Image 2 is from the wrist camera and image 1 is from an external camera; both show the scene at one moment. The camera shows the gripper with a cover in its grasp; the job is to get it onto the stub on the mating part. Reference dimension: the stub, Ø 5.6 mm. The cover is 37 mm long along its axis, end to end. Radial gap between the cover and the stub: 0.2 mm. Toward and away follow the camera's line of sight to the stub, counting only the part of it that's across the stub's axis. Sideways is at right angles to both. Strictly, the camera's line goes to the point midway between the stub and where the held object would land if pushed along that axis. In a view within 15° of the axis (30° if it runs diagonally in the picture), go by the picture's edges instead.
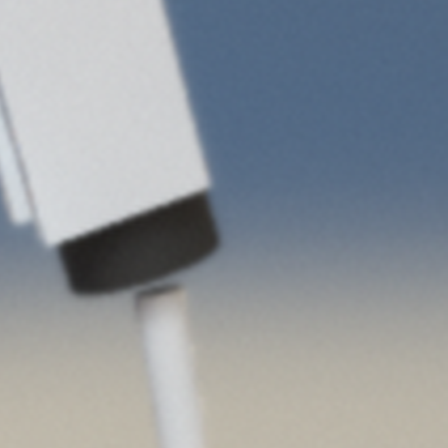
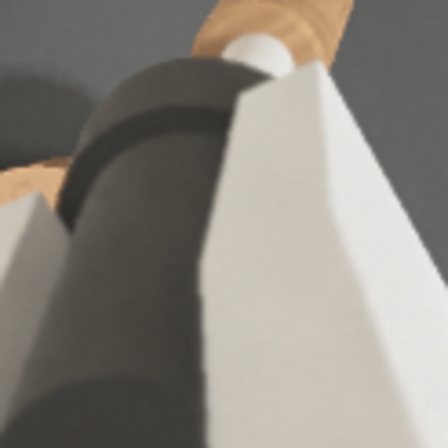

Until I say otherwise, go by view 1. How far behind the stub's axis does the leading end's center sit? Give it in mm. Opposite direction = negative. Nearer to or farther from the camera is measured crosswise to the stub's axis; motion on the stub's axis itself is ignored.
0.5

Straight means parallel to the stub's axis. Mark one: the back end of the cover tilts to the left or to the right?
left

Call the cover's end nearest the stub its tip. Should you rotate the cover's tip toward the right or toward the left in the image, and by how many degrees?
Toward the left, 7°
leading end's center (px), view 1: (145, 268)
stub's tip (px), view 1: (158, 290)
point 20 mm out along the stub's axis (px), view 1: (130, 112)
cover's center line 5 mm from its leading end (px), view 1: (133, 226)
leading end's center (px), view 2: (207, 178)
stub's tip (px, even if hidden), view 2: (216, 150)
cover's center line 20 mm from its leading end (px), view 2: (170, 326)
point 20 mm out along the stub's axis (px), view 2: (164, 255)
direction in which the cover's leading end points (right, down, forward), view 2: [-0.01, -0.36, 0.93]
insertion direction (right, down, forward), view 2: [0.04, -0.26, 0.97]
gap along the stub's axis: 2.6 mm
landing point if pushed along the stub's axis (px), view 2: (213, 166)
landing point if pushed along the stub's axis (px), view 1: (149, 291)

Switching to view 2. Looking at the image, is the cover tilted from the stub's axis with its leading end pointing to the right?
no

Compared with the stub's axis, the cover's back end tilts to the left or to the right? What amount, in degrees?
5° right
